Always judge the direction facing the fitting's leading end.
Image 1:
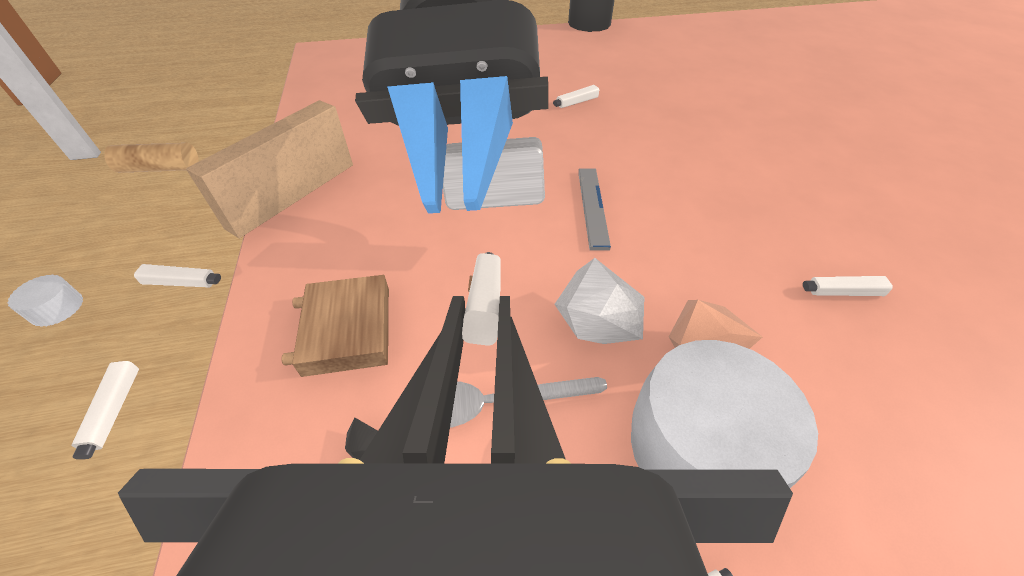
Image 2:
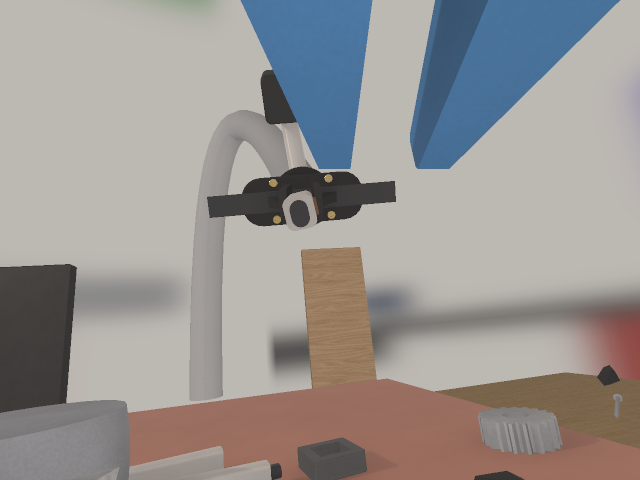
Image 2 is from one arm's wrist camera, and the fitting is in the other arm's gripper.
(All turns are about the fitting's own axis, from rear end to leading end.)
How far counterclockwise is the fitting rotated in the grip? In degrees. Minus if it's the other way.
8.3
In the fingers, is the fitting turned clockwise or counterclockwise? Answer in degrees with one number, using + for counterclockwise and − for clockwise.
8.3
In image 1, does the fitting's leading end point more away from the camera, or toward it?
away
